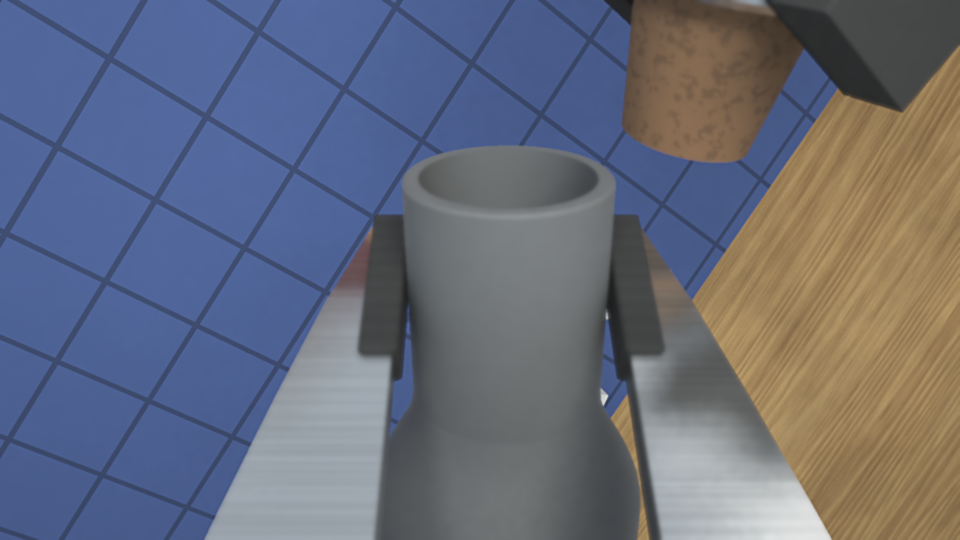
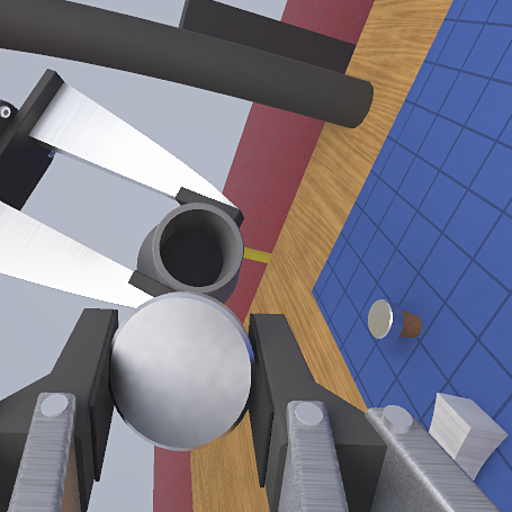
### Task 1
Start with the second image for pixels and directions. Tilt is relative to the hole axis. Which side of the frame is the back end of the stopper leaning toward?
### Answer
Left
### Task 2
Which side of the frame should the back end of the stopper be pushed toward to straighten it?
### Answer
Right
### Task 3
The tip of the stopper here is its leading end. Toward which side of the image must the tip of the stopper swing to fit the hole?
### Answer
Left
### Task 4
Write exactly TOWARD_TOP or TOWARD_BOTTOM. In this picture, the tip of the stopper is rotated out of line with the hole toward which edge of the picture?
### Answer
TOWARD_TOP
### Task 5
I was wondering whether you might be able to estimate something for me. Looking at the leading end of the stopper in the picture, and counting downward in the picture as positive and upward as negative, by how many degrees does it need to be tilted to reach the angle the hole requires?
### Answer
+5°
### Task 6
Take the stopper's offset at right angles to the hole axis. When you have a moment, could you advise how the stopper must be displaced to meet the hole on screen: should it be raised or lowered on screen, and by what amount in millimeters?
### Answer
Raised, 28.4 mm
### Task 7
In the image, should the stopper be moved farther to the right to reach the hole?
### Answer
Yes
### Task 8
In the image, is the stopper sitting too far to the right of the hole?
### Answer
No
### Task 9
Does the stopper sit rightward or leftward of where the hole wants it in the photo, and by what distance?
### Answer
Leftward, 1.8 mm
